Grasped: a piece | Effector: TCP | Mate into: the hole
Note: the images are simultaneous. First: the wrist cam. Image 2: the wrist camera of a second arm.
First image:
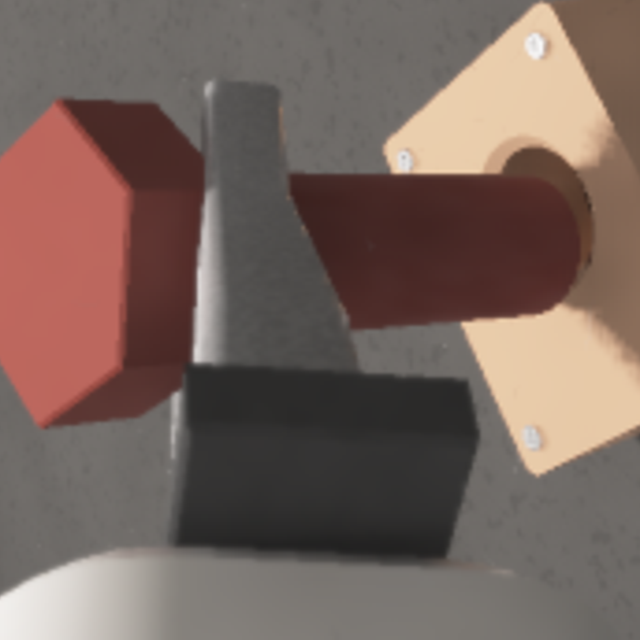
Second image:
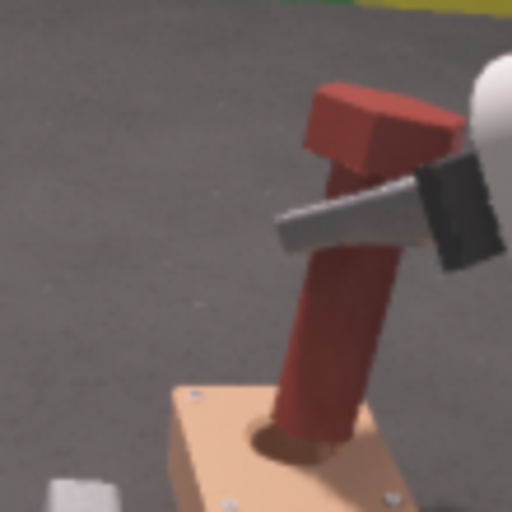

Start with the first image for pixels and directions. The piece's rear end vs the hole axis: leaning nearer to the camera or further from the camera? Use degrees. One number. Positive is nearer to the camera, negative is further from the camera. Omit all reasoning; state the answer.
7
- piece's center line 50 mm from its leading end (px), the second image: x=360, y=236
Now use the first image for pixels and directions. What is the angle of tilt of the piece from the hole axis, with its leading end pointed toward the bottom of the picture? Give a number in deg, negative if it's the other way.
9
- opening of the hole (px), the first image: x=534, y=215
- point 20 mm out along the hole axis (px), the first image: x=438, y=240
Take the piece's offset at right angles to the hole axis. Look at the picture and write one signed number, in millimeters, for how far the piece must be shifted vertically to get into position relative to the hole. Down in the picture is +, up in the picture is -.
-4 mm
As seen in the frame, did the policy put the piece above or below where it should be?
Below
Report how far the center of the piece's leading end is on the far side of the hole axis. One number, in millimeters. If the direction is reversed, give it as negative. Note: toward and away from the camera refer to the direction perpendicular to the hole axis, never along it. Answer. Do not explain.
-4
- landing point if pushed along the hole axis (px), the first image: x=558, y=236
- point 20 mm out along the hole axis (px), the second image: x=302, y=370
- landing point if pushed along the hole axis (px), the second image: x=308, y=448
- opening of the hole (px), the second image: x=293, y=438
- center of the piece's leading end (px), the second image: x=312, y=425
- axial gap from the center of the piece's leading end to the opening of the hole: 7 mm
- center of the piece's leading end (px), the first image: x=525, y=245
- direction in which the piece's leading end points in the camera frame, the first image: [0.77, 0.08, 0.64]
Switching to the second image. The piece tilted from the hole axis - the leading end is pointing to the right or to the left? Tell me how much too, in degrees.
left, 6 deg
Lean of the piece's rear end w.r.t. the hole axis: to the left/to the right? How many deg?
right, 6 deg
